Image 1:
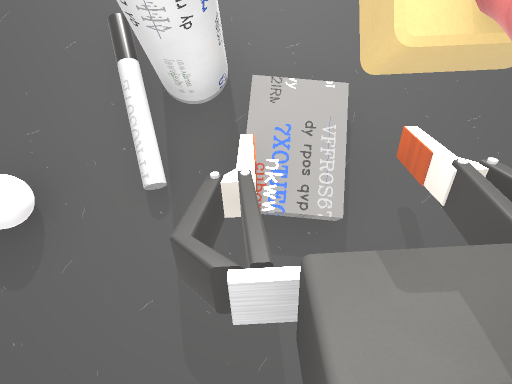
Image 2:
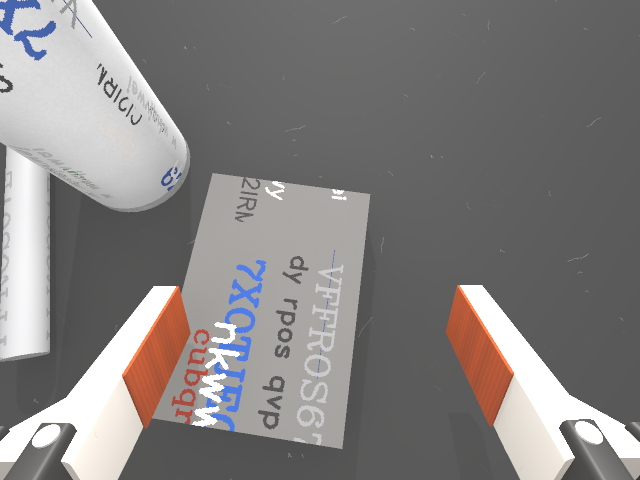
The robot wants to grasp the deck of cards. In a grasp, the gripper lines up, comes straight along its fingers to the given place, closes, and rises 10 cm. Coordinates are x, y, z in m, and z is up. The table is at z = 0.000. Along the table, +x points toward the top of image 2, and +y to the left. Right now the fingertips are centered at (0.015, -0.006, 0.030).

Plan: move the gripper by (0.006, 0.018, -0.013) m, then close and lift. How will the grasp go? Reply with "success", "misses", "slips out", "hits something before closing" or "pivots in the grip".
success
